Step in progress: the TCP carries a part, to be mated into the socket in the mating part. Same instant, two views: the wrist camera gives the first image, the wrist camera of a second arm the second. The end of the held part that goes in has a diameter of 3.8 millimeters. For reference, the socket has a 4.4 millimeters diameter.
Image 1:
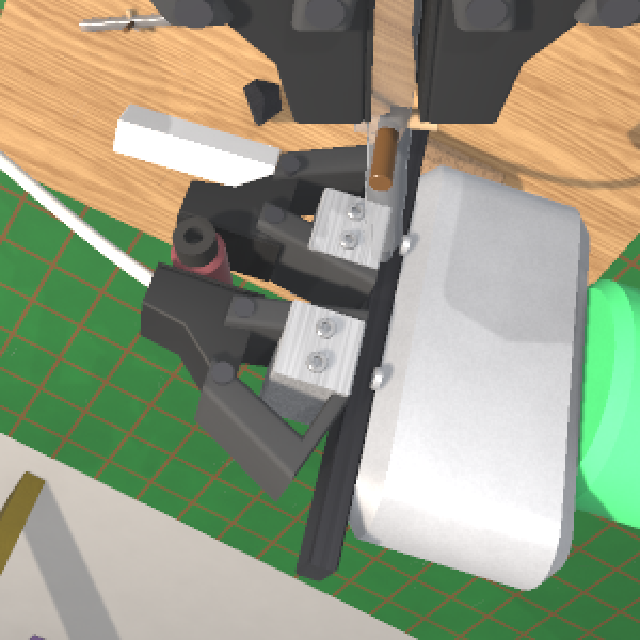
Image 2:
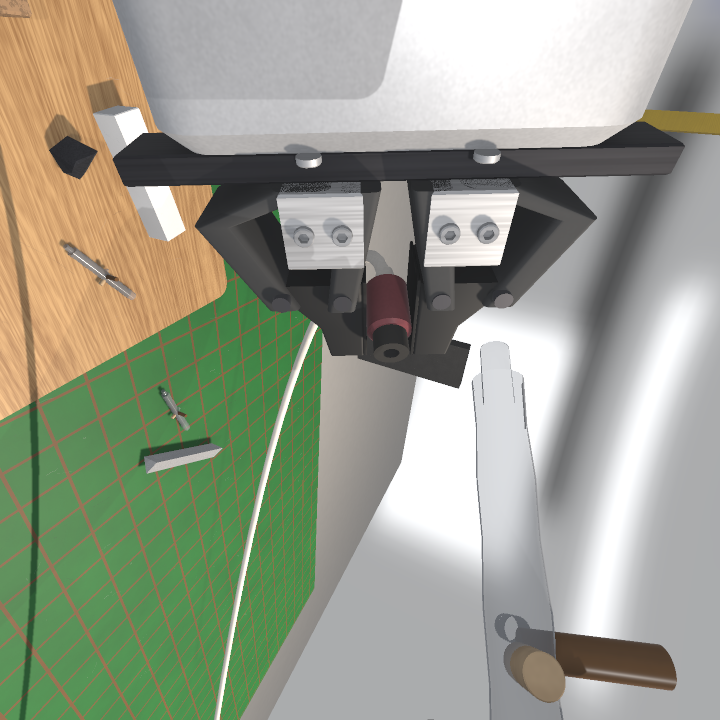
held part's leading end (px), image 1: [381, 254]
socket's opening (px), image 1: [193, 235]
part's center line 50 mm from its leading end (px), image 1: [394, 36]
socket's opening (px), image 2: [391, 353]
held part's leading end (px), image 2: [494, 348]
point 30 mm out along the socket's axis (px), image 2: [400, 463]
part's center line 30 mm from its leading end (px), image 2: [515, 602]
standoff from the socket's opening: 27.4 mm
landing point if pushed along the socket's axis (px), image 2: [461, 217]
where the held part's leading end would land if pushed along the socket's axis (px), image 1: [376, 318]
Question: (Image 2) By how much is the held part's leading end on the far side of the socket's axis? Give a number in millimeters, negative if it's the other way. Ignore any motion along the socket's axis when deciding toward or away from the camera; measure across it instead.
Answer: -40.2
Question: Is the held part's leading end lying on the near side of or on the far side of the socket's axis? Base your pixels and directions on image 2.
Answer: near side
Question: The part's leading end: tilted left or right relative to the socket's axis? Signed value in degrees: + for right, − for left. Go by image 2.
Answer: 7.6
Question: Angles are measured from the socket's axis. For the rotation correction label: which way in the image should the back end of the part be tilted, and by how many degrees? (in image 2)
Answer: Right, 7.6°
